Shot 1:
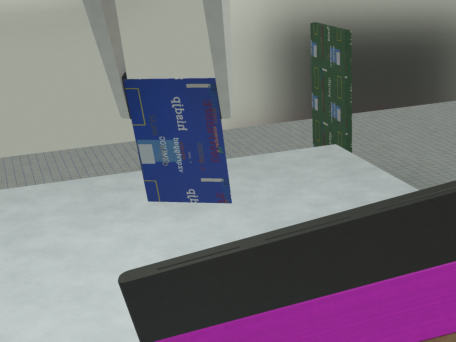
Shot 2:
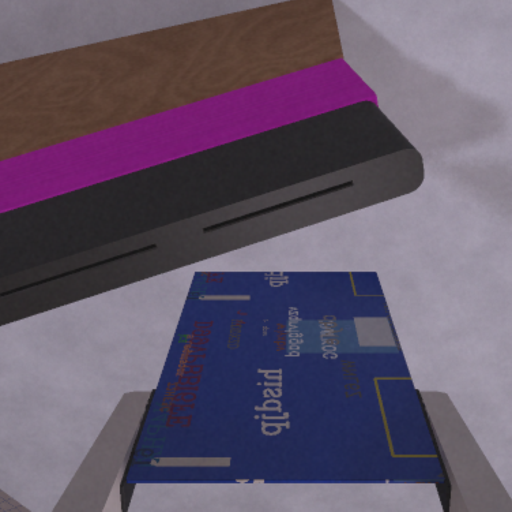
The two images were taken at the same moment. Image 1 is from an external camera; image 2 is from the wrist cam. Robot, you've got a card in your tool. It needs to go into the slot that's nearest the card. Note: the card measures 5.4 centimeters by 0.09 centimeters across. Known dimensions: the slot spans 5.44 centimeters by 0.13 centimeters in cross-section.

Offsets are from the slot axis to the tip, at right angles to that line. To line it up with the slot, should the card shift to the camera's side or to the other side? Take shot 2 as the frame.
the other side
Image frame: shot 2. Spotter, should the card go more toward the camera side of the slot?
No
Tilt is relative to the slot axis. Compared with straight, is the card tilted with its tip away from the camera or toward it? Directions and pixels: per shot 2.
It's tilted with its tip away from the camera.
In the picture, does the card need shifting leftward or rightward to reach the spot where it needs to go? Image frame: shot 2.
It needs shifting rightward.
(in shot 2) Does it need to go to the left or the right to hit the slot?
right
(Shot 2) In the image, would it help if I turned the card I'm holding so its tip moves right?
No
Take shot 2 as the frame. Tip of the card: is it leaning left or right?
Right.
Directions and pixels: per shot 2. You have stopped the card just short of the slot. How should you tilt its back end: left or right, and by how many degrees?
Right, 8°
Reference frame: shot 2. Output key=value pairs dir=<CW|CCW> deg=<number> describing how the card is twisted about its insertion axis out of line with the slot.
dir=CW deg=14
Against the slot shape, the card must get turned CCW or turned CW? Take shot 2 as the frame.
CCW
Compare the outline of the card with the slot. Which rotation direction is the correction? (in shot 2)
Counterclockwise
